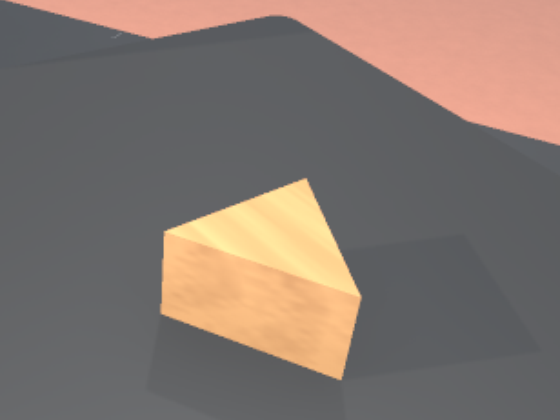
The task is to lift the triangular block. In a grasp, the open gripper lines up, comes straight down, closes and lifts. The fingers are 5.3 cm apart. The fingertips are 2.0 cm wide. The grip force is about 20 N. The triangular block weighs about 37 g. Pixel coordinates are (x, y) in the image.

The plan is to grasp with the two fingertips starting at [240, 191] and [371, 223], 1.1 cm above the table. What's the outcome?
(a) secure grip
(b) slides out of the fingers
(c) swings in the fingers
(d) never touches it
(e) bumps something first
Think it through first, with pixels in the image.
Way in: clear.
Between the pads: nothing. They close 0.9 cm to the side of it.
Answer: d
